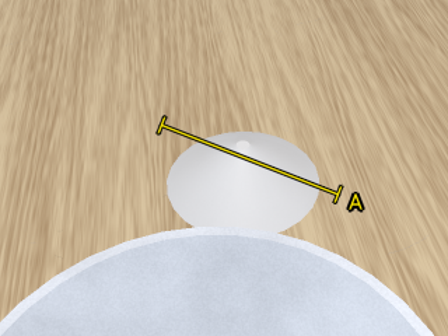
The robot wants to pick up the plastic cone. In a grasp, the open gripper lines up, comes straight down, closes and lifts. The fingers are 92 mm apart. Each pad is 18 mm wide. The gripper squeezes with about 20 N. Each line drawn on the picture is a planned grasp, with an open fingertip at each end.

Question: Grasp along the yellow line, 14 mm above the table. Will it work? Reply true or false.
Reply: false
